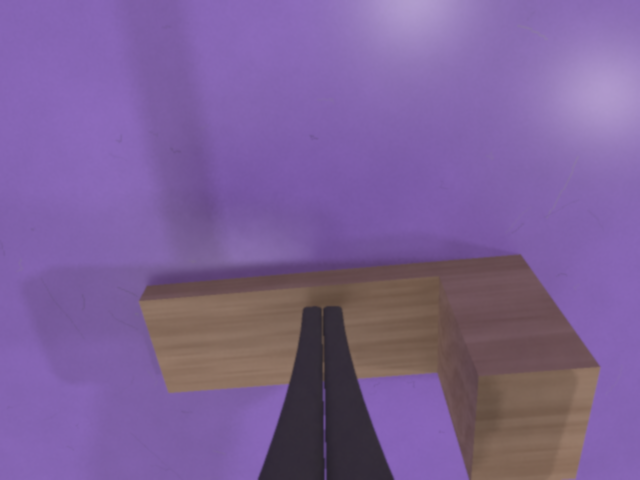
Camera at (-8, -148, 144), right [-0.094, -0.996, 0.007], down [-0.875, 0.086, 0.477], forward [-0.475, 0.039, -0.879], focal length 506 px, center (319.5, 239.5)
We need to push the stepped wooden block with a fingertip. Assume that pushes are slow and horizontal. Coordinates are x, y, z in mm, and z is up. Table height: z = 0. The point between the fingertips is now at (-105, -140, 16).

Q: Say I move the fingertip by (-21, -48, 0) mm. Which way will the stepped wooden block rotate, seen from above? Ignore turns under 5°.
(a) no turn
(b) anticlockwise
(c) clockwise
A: a

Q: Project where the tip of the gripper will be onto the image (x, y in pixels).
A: (473, 356)

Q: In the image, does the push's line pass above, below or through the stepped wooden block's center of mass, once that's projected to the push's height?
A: Through it
